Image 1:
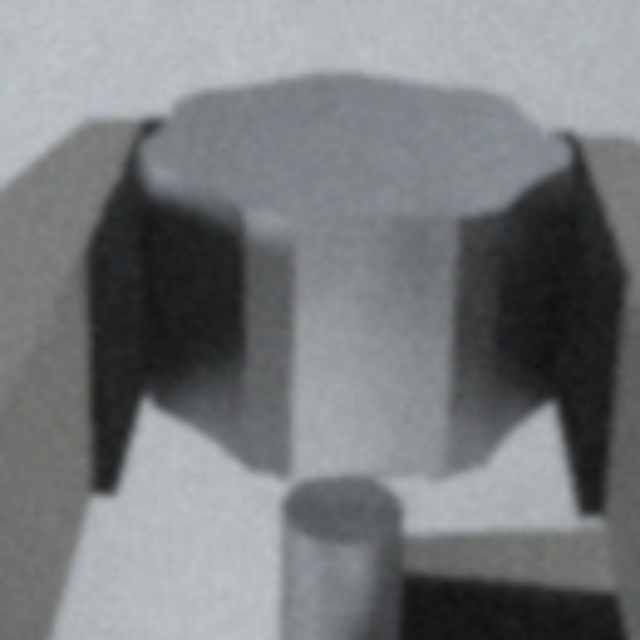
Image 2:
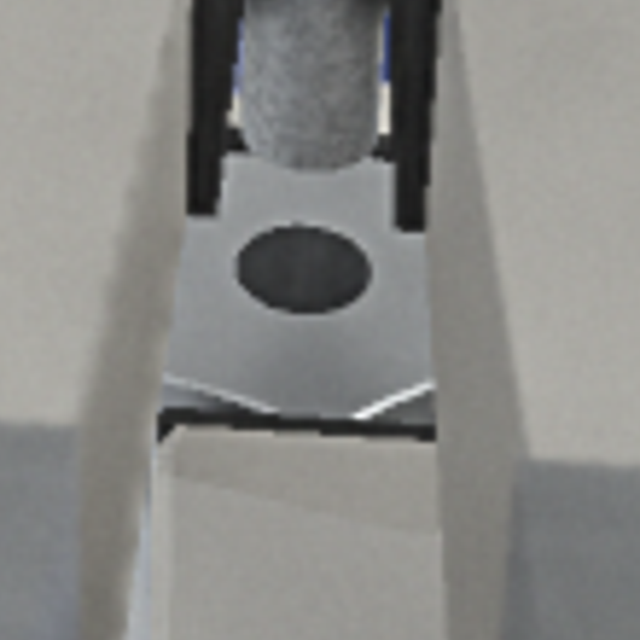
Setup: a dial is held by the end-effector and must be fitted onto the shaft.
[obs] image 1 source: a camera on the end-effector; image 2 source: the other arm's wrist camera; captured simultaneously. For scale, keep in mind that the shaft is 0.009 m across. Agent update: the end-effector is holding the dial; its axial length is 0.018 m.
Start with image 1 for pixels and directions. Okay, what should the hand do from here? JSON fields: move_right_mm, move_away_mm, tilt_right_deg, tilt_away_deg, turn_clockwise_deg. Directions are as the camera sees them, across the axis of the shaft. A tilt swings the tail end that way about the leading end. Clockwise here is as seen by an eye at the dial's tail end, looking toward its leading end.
{"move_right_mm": 0.0, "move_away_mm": 0.0, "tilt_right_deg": 0, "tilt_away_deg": 0, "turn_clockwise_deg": 0}
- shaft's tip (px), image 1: (343, 507)
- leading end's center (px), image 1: (347, 374)
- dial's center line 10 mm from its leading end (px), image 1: (351, 243)
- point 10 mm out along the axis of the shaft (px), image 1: (347, 384)
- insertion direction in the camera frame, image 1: [-0.02, 0.95, 0.30]
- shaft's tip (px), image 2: (309, 131)
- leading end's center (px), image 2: (303, 268)
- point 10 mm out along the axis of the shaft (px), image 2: (303, 258)
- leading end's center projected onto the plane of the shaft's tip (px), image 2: (309, 131)
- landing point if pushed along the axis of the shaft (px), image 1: (343, 507)
